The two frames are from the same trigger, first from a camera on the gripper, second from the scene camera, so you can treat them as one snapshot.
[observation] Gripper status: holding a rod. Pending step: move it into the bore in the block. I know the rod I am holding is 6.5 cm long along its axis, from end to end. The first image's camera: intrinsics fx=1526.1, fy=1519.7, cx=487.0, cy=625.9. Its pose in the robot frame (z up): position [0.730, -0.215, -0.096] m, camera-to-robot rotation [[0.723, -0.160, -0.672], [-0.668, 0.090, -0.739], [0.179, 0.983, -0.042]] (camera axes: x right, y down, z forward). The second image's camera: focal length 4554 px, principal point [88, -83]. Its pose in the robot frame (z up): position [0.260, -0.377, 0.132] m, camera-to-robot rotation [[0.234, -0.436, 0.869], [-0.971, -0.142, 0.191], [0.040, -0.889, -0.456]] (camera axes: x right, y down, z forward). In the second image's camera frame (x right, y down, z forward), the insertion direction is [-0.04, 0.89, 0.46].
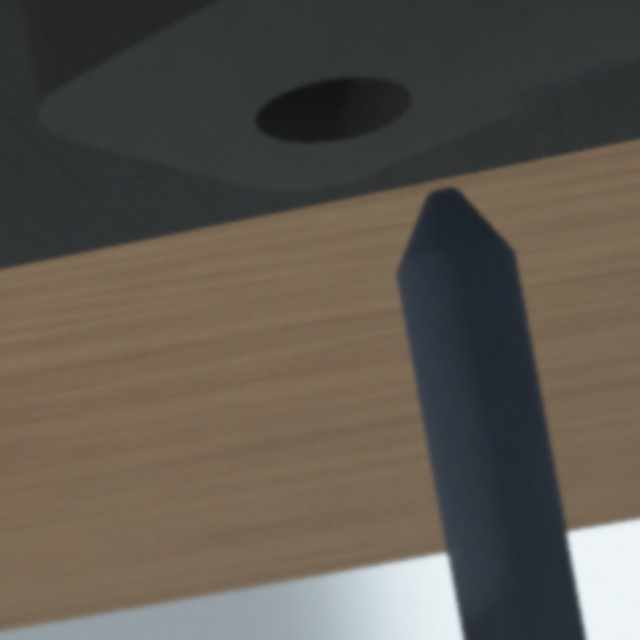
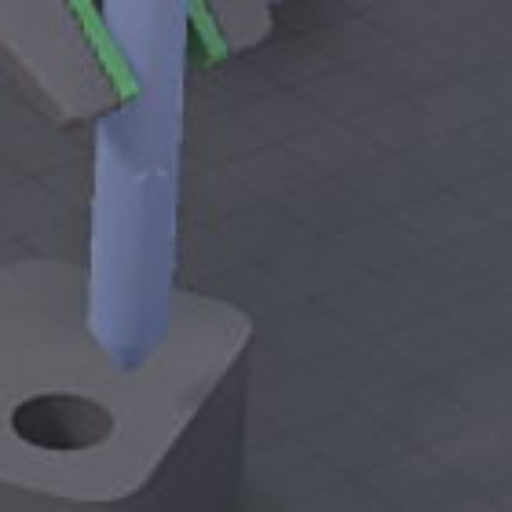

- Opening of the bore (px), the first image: [333, 111]
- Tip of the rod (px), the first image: [442, 193]
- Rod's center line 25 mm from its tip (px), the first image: [506, 539]
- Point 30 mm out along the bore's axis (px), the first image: [410, 534]
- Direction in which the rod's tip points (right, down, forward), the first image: [-0.18, -0.98, 0.04]
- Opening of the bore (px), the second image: [62, 421]
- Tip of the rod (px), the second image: [126, 365]
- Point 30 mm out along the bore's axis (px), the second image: [73, 178]
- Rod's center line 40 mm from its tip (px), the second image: [144, 34]
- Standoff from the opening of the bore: 6.3 mm
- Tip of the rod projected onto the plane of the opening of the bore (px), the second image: [124, 415]
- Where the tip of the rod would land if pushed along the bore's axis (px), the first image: [427, 107]

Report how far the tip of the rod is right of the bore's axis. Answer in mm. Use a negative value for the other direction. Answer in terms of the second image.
6.6

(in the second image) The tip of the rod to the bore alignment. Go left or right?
Left

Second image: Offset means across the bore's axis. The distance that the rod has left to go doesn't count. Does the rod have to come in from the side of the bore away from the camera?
Yes

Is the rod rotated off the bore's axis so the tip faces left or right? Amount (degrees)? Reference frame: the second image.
0 degrees

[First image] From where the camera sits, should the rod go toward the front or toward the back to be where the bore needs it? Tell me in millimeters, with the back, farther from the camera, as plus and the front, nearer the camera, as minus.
-2.3 mm

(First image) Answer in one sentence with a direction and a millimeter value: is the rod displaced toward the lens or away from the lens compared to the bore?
It is displaced 2.3 mm away from the lens.
